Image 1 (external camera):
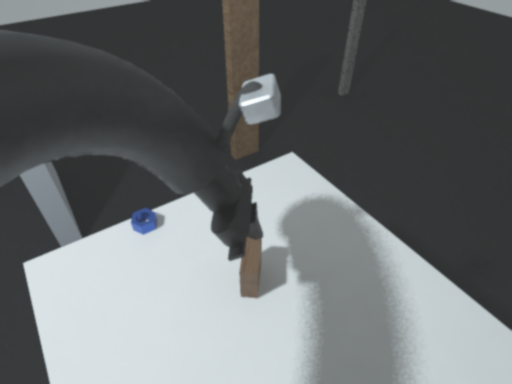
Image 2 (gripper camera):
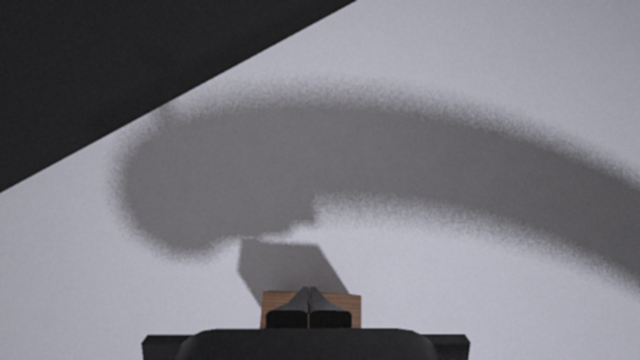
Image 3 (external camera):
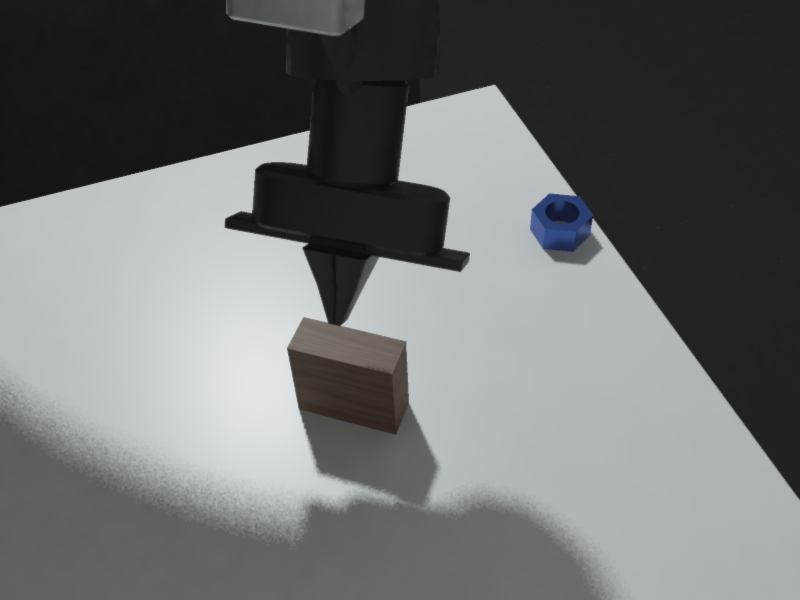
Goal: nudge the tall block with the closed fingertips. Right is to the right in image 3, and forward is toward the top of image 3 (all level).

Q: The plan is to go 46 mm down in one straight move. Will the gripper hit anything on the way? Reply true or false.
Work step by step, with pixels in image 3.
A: Path of the gripper's tip: (337, 322) to (344, 373)
Height above the table: 96 mm to 49 mm
After 31 mm, a finger hits the tall block at (346, 353).
Answer: true
